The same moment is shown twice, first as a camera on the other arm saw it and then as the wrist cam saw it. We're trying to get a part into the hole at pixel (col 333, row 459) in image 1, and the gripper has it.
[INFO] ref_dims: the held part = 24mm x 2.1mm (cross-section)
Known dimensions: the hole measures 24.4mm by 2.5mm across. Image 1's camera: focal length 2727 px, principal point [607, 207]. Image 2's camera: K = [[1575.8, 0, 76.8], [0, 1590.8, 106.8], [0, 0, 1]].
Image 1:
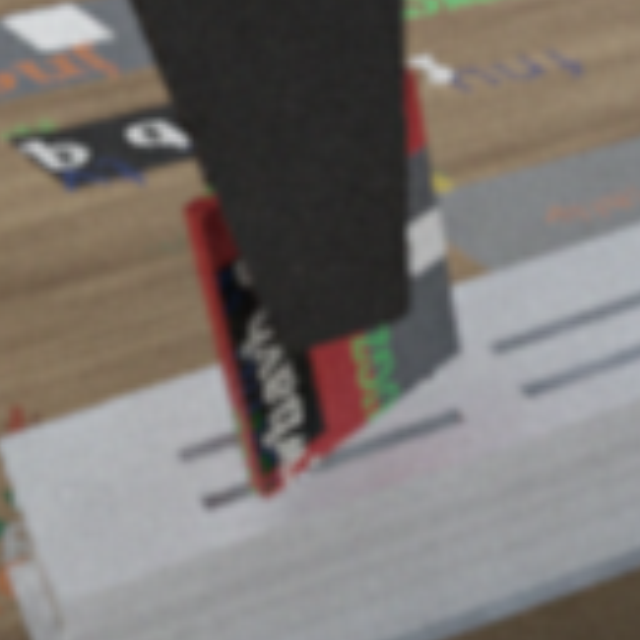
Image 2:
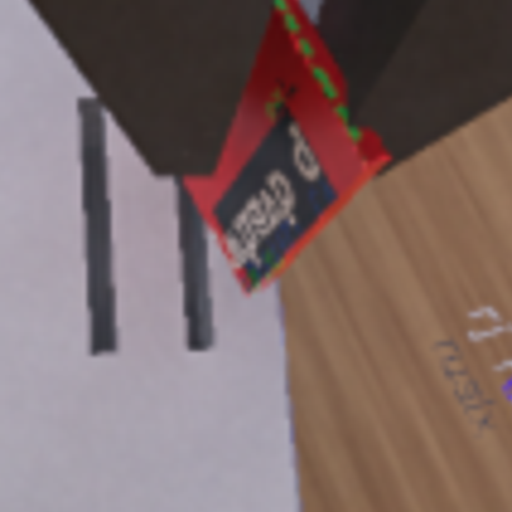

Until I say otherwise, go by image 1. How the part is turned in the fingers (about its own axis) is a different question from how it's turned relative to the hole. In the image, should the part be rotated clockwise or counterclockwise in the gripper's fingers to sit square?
clockwise
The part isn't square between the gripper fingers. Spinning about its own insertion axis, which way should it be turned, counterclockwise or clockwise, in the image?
clockwise
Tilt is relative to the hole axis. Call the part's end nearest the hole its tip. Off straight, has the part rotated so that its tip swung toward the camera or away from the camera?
Away from the camera
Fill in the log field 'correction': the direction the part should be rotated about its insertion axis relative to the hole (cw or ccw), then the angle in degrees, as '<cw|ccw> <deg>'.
cw 24
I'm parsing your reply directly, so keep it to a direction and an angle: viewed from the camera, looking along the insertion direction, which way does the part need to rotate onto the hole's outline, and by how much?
clockwise 24°
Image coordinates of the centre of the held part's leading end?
[359, 421]
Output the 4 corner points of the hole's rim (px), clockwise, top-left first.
[199, 497], [456, 408], [465, 421], [206, 511]
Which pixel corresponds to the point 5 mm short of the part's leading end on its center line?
[350, 379]
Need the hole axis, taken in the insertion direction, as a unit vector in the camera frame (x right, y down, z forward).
[0.15, 0.86, 0.49]
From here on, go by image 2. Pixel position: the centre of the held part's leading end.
[191, 174]
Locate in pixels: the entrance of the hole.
[191, 217]
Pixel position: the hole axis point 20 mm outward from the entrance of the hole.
[207, 133]
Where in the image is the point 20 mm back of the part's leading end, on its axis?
[250, 84]
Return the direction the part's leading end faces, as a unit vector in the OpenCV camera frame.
[-0.16, 0.39, 0.91]
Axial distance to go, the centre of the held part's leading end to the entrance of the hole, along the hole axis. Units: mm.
3.0 mm
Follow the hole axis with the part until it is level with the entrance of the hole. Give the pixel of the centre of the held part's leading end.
[189, 185]
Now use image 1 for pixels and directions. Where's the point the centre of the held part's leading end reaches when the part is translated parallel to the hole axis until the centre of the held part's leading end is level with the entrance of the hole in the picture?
[365, 448]
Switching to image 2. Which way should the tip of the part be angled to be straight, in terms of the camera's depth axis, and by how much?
Away from the camera, 2°
